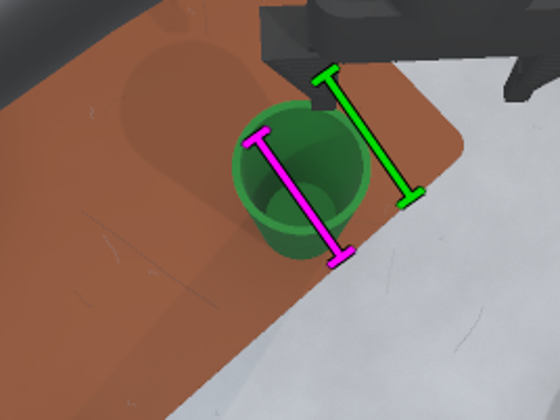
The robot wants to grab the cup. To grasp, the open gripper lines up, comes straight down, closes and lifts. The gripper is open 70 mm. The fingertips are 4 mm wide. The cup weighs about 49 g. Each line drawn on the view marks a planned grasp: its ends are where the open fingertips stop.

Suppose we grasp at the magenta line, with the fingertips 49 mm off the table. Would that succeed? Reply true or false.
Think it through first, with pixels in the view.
Open fingertips: (256, 137) and (341, 257)
Way in: clear.
The fingers overlap it by 44 mm from their tips.
Width at the pads: 57 mm
Once gripped, the pads press on it about 5° from head-on.
Weight: about 49 g
Center of mass: (301, 195), 2 mm horizontally from the middle of where it's gripped
The pads can hold that.
Answer: true
